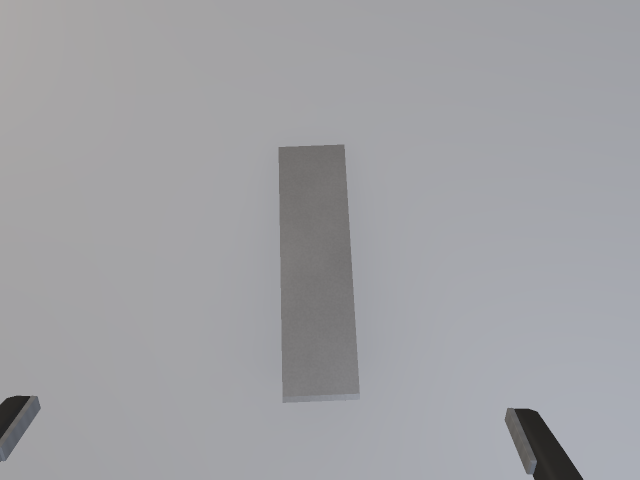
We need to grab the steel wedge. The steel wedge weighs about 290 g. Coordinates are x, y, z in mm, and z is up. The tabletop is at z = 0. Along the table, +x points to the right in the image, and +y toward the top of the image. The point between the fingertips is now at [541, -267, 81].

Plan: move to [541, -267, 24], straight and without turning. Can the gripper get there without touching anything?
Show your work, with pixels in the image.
Path of the gripper's tip: [272, 407] to [287, 366]
Height above the table: 81 mm to 24 mm
Nothing is in the way.
Answer: Yes

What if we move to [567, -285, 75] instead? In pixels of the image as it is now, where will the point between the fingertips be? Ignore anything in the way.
[379, 475]
